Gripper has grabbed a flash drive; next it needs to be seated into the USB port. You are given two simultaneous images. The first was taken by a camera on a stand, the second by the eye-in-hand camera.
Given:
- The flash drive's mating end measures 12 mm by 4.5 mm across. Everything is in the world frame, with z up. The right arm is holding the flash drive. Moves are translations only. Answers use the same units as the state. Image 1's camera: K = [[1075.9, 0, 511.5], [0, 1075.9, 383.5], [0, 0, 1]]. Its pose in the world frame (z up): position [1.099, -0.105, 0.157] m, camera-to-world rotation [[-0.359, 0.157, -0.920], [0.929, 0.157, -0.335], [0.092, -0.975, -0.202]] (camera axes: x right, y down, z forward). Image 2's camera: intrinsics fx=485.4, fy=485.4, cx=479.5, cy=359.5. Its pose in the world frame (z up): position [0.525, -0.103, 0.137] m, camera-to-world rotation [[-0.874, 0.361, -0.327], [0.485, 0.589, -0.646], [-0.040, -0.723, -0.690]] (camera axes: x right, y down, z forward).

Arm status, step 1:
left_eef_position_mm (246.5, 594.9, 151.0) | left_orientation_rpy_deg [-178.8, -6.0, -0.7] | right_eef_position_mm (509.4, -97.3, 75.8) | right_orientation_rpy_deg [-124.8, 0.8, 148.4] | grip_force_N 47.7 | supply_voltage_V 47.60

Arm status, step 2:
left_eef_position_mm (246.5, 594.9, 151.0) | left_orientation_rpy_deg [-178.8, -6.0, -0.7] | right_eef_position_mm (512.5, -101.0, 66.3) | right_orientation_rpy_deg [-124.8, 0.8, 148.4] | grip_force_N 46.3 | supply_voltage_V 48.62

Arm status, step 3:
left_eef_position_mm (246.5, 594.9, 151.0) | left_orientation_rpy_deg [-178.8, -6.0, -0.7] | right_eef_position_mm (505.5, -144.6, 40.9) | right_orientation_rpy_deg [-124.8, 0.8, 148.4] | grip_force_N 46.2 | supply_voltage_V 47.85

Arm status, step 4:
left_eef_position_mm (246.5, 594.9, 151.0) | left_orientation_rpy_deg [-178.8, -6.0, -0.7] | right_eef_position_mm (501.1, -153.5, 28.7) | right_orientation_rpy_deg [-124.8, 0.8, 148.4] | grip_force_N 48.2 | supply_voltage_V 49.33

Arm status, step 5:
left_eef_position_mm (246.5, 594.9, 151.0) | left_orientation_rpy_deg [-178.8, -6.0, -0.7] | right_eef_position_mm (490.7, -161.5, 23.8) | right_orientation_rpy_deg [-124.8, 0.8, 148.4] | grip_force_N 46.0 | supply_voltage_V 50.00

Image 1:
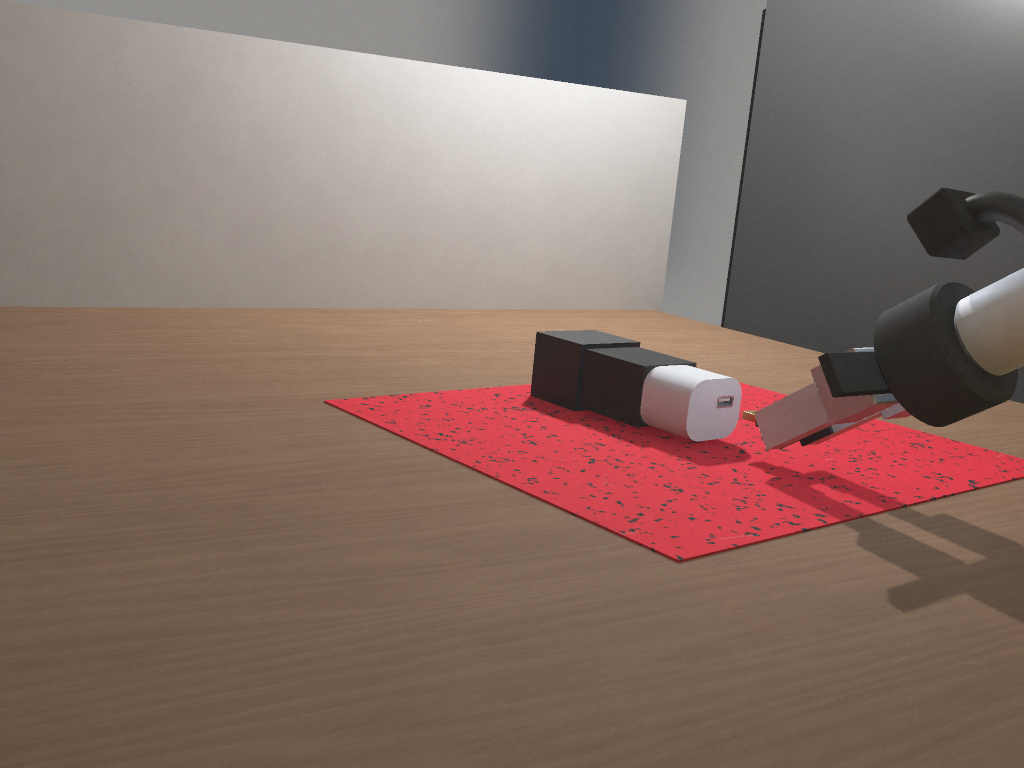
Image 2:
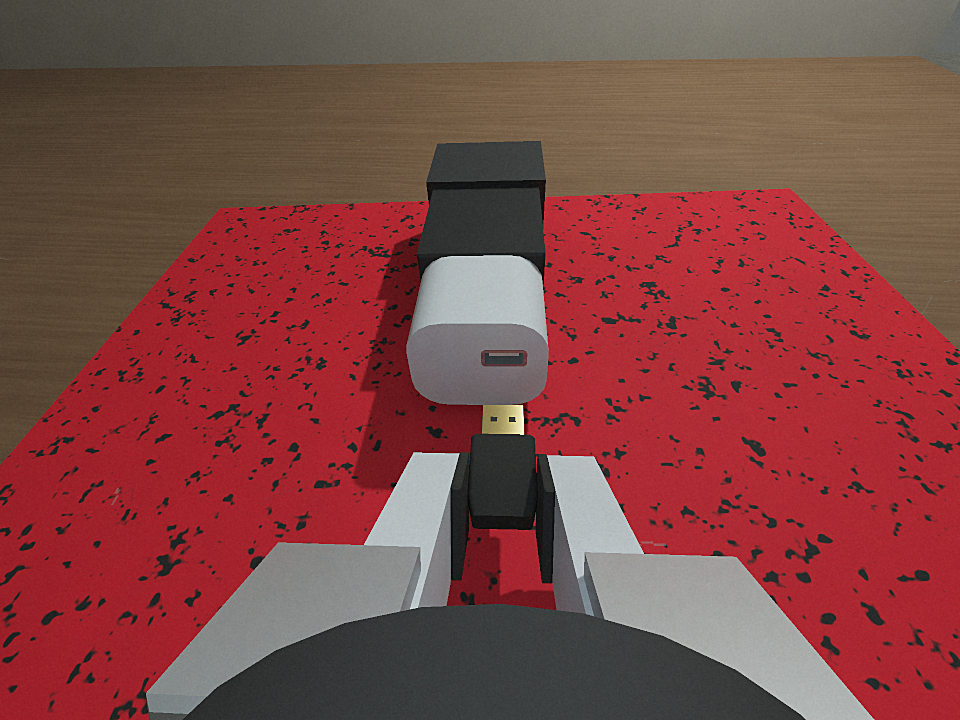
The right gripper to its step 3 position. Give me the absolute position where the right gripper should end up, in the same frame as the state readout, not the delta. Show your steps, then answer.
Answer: Now at (490.7, -161.5, 23.8)
Move by (14.8, 16.9, 17.1)
x: 490.7 + 14.8 = 505.5
y: -161.5 + 16.9 = -144.6
z: 23.8 + 17.1 = 40.9
=> (505.5, -144.6, 40.9)
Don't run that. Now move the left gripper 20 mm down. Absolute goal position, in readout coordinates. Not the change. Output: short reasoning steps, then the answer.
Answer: Now at (246.5, 594.9, 151.0)
Move by (0.0, 0.0, -20.0)
x: 246.5 + 0.0 = 246.5
y: 594.9 + 0.0 = 594.9
z: 151.0 - 20.0 = 131.0
=> (246.5, 594.9, 131.0)
